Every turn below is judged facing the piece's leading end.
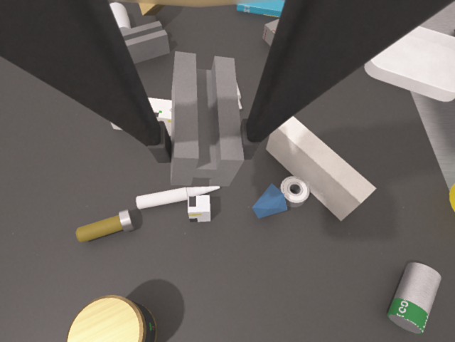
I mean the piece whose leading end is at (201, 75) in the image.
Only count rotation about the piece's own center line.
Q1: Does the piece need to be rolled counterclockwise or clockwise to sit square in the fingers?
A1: Clockwise
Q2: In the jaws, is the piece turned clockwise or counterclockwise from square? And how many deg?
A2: Counterclockwise, 10 degrees
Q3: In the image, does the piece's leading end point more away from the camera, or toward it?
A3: Away
